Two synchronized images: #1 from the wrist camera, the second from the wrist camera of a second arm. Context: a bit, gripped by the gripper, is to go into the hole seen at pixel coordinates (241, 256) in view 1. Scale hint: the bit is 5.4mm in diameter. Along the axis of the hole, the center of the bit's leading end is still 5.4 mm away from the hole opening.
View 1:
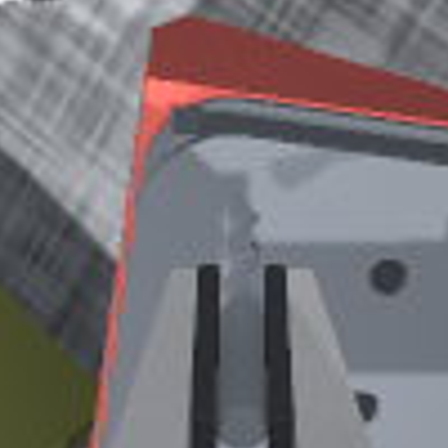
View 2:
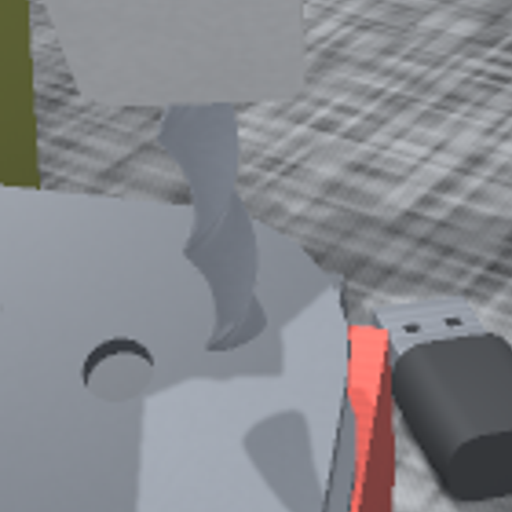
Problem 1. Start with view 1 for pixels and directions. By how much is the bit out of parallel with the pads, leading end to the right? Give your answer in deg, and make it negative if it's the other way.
0
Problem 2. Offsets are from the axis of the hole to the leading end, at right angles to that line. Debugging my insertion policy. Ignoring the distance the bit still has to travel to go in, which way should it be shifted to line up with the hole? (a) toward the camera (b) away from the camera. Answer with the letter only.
b
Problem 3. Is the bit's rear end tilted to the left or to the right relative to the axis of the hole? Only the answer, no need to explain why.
Left
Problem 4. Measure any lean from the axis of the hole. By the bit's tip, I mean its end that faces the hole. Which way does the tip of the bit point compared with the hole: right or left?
Right
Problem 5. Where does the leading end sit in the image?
(241, 206)
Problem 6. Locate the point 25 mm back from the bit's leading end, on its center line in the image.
(241, 279)
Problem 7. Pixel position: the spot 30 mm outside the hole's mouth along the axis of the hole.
(247, 347)
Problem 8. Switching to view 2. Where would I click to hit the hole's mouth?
(118, 369)
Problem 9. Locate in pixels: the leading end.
(236, 332)
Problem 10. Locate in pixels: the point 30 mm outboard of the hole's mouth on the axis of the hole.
(49, 154)
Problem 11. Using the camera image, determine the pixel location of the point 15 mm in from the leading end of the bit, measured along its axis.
(214, 222)
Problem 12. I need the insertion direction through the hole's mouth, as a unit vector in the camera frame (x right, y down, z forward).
[0.09, 0.54, 0.84]
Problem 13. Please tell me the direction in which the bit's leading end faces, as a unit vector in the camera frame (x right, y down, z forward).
[0.09, 0.57, 0.82]
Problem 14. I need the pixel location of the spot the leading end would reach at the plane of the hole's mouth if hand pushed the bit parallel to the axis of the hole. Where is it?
(242, 366)
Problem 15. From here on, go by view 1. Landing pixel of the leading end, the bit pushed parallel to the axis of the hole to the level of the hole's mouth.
(240, 192)
